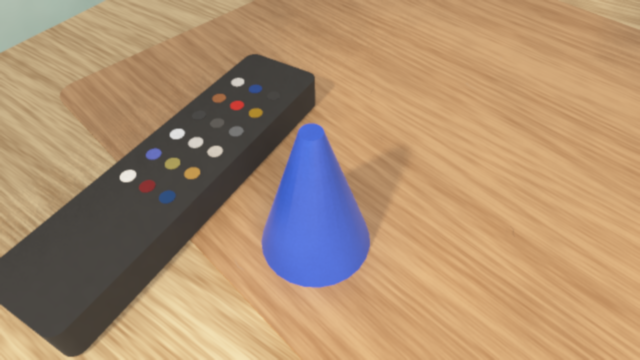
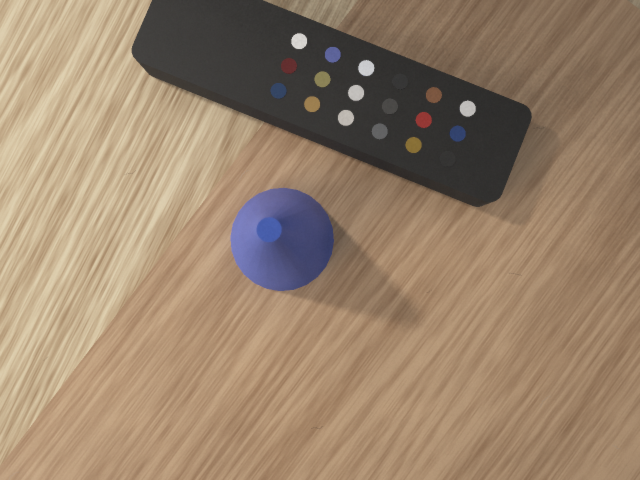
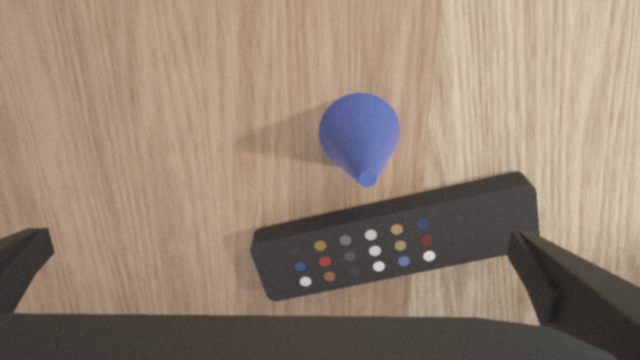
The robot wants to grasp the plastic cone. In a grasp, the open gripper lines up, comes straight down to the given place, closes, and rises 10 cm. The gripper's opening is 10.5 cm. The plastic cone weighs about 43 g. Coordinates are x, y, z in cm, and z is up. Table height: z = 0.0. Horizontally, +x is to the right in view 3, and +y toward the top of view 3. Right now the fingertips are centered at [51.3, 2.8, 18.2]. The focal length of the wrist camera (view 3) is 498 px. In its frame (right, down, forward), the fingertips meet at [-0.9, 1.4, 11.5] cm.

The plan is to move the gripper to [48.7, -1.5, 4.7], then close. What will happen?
A finger hits the plastic cone on the way in.

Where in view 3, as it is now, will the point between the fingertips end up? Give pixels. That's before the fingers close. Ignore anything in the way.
[253, 167]

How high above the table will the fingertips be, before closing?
4.7 cm
